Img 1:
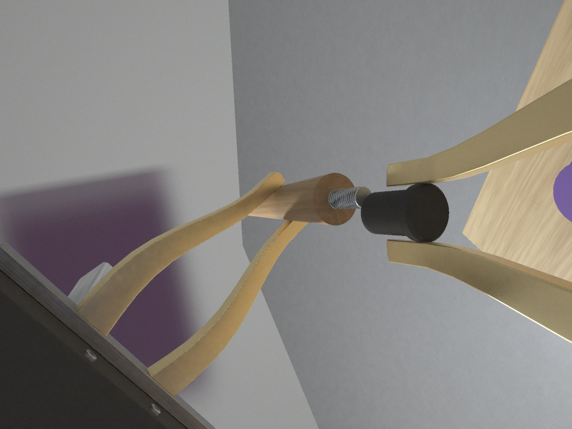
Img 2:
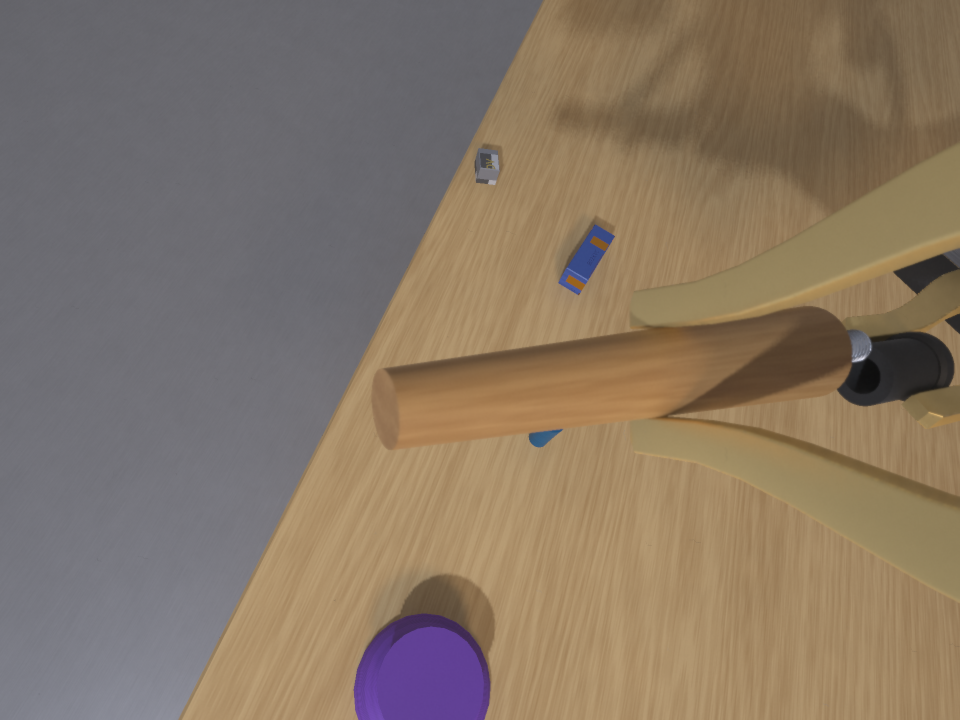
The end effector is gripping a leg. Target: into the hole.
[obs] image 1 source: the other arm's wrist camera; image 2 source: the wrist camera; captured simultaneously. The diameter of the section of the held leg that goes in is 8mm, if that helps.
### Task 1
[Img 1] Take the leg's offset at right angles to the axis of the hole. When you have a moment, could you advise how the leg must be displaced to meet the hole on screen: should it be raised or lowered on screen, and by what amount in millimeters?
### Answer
Lowered, 6 mm

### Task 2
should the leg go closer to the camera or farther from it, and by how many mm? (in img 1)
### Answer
farther from the camera, 5 mm

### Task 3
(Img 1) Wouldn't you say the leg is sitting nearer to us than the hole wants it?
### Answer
Yes
